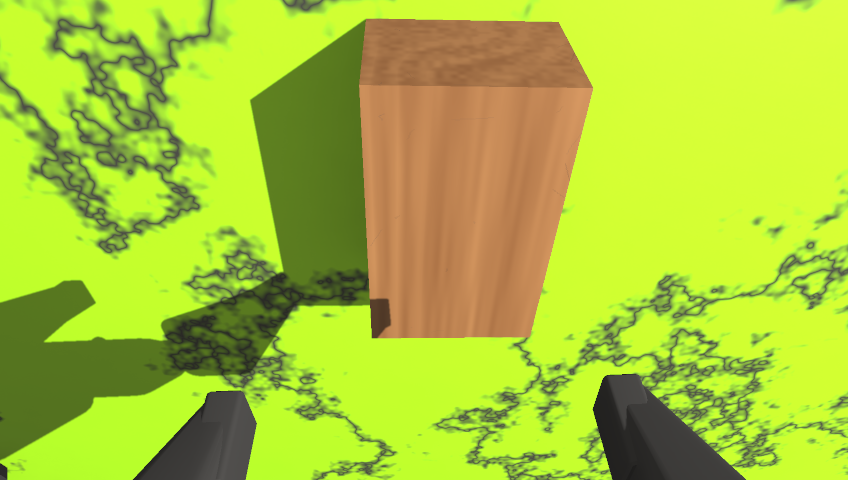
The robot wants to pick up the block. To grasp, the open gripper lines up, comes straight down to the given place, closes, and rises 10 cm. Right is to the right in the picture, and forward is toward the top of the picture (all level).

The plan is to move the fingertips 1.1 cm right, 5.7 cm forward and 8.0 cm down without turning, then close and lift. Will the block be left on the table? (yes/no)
yes

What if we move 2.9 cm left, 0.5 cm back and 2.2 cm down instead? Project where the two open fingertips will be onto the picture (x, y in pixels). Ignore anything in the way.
(156, 344) and (459, 332)

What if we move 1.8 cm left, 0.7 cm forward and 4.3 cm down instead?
(209, 251) and (495, 240)

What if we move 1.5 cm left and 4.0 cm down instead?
(222, 277) and (503, 266)

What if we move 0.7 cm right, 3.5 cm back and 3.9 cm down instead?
(318, 355) and (563, 345)

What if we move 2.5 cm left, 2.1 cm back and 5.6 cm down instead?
(220, 287) and (461, 277)

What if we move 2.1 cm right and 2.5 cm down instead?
(353, 317) and (654, 305)

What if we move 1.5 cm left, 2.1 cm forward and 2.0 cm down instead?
(181, 278) and (529, 264)
